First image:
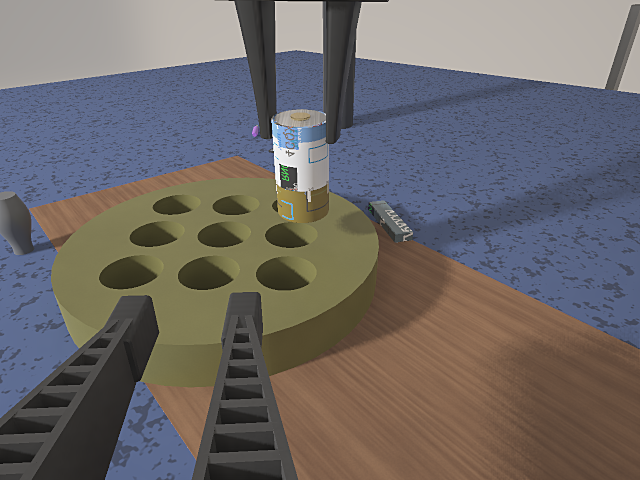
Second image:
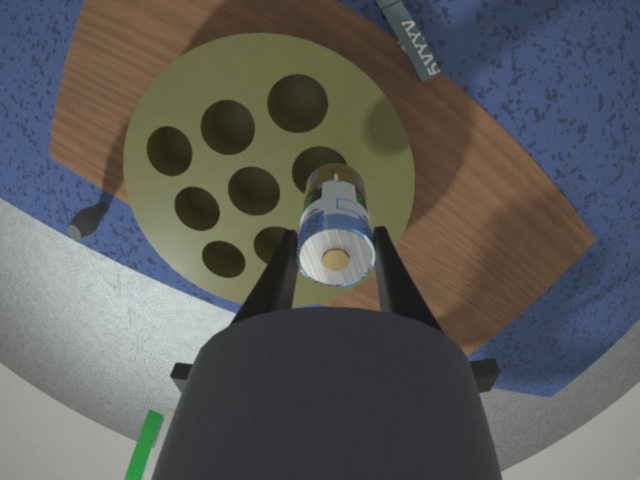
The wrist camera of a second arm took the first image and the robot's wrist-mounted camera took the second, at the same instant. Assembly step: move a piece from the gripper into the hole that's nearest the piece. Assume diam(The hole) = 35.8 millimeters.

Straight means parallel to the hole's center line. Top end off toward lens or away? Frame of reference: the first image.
toward
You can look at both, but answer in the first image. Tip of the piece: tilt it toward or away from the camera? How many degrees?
Toward, 4°
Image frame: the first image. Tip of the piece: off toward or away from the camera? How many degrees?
Away, 4°
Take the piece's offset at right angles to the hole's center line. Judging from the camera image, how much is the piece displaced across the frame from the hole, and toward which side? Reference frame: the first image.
8.4 mm toward the right
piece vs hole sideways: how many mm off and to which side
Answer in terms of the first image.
8.4 mm, right
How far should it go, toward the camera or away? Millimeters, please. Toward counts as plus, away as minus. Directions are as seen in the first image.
-4.8 mm
